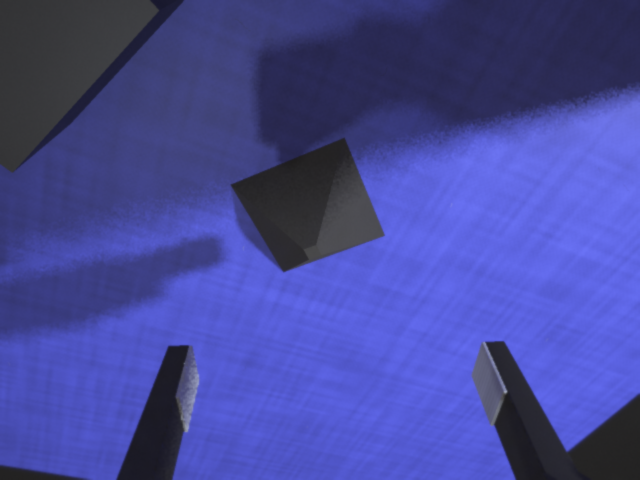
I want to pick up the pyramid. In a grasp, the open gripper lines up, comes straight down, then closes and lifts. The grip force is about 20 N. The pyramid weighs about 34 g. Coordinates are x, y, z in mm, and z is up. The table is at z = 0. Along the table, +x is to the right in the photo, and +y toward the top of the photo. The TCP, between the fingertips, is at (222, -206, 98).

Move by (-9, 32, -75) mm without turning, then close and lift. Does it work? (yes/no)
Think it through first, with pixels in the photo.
Open fingertips: (197, 147) and (407, 148)
Their height above the table: 23 mm
Way in: clear.
Between the pads: nothing. They close 20 mm to the side of it.
Answer: no

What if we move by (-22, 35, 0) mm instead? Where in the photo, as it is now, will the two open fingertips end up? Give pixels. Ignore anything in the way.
(76, 264) and (411, 262)

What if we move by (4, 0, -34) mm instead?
(227, 284) and (457, 283)

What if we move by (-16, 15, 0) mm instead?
(126, 326) and (428, 323)

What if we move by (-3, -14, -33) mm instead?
(211, 317) and (432, 315)
